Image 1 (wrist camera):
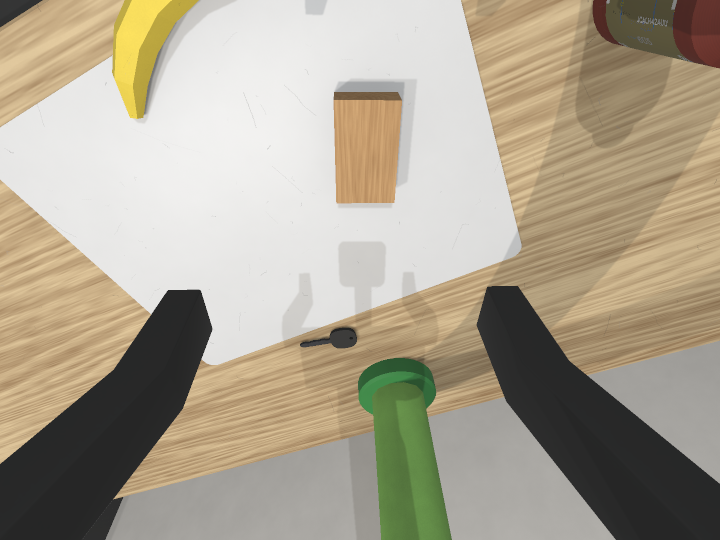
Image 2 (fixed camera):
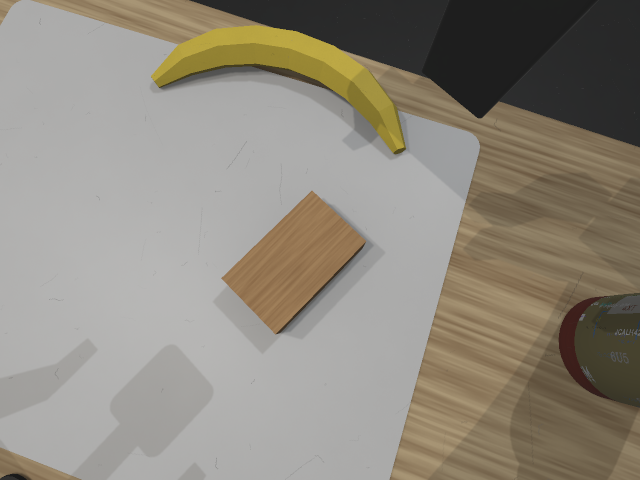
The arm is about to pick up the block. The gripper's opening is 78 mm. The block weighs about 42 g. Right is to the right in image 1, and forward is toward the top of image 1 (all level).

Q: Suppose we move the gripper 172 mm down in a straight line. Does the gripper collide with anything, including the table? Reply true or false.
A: false
